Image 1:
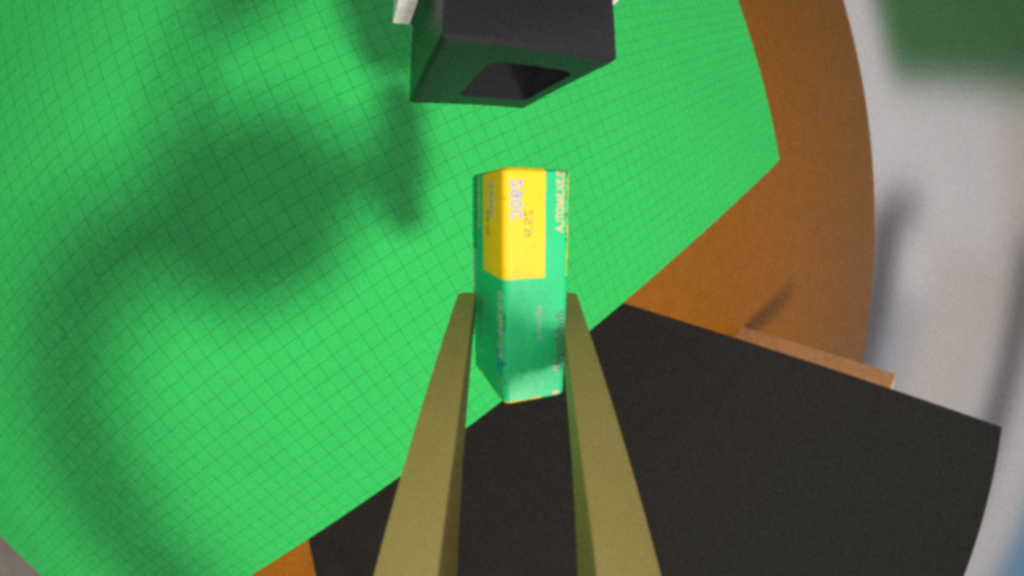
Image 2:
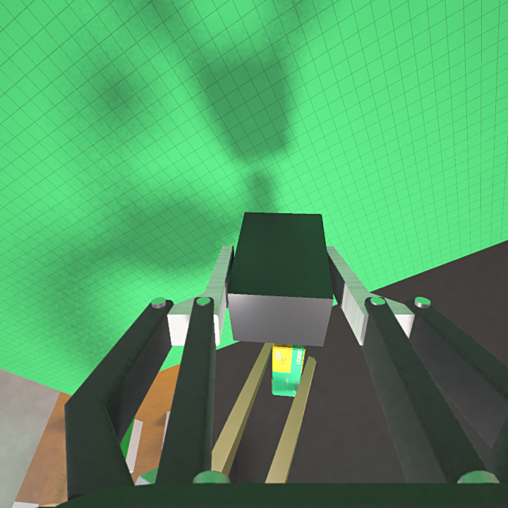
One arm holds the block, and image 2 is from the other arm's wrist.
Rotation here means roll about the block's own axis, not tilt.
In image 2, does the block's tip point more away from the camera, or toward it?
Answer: Toward
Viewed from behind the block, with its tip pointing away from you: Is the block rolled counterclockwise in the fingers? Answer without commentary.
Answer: No
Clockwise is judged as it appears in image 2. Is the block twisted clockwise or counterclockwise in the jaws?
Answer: Counterclockwise
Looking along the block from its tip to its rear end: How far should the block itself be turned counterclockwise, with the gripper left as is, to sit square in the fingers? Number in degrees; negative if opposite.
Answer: -21
